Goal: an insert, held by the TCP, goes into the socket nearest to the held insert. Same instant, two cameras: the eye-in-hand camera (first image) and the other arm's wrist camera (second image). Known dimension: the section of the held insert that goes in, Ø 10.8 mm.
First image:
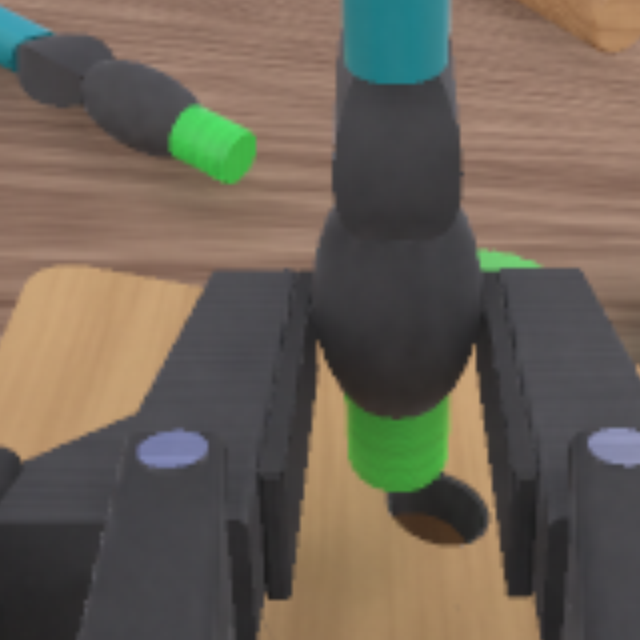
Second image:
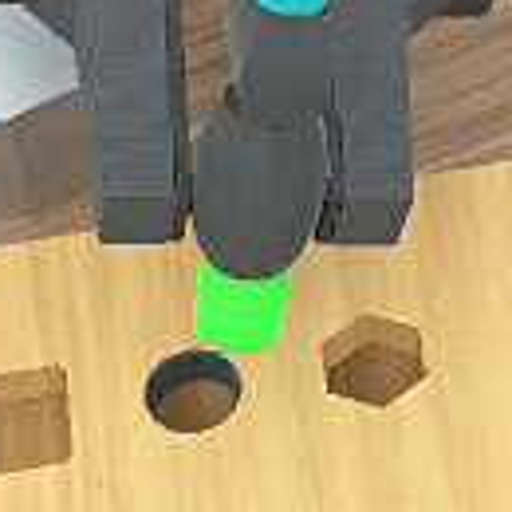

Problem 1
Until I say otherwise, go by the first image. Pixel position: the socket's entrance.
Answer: (437, 506)
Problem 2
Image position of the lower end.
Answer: (398, 454)
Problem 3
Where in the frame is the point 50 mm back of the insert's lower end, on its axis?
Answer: (395, 49)
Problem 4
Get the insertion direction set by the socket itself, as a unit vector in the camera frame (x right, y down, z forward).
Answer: [-0.24, 0.81, 0.54]
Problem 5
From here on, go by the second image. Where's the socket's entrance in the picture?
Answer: (192, 390)
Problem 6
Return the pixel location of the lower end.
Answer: (237, 326)
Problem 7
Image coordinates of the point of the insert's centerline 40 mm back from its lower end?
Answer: (274, 62)
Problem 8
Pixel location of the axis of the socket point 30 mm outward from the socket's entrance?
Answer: (156, 250)
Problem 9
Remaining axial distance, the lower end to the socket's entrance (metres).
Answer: 0.009 m
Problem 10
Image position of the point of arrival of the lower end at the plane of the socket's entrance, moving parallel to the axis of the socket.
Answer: (245, 365)
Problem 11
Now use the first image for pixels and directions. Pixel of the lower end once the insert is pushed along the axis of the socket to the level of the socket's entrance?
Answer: (379, 512)
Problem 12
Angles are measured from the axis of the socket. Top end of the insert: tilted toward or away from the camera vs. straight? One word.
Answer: toward
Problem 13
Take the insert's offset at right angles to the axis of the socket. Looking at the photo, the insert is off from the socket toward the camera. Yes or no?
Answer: Yes
